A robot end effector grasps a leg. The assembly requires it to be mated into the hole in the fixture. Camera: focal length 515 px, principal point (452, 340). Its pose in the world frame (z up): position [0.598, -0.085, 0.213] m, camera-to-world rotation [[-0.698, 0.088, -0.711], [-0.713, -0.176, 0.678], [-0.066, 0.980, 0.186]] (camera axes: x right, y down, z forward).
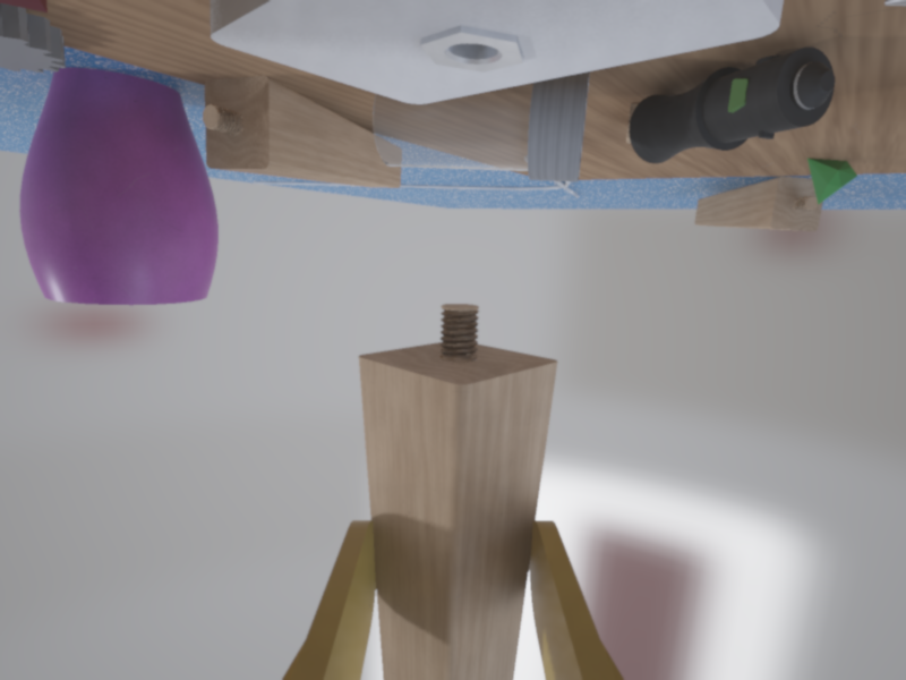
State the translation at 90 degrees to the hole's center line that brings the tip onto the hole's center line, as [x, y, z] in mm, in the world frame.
[2.0, -0.9, 0.0]
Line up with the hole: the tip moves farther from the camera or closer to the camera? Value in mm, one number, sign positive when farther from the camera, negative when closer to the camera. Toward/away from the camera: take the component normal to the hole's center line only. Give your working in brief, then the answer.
Tip at (460, 305), hole at (473, 54)
Gap along the axis ≈ 46.1 mm
Pushed straight in, it lands at (477, 58)
Its miss has a component of 4.0 px farther from the camera
Scale that way ≈ 1.94 px/mm
Offset = 4.0 / 1.94 = 2.1 mm
So: -2.1
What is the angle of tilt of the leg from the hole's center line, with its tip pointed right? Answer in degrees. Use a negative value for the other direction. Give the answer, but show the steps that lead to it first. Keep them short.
Tip at (460, 305)
50 mm back along its center line: (453, 532)
If it were straight, that would be at (444, 530)
The difference has a component of 8.4 px right
At about 4.55 px/mm, that's 8.4 / 4.55 = 1.8 mm
Its back end leans asin(1.8 / 50) = 2° that way, so its tip points left
So: -2
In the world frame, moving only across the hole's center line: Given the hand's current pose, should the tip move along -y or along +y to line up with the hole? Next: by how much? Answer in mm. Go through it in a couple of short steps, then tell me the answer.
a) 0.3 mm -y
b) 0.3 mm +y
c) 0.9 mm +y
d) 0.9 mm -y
Move right ≈ -0.7 mm, along [-0.69, -0.73, 0.00]
Move farther from the camera ≈ -2.1 mm, along [-0.73, 0.69, 0.00]
y: -0.7 × -0.73 + -2.1 × 0.69 = -0.9 mm
So: d
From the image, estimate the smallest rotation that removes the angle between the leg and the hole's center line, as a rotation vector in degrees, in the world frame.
[-2, 1, 0]
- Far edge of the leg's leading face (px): (460, 303)
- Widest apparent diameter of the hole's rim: 50 px
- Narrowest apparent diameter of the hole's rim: 18 px
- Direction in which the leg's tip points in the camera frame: [0.03, -0.98, -0.18]
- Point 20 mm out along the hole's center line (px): (465, 169)
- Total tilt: 2 degrees
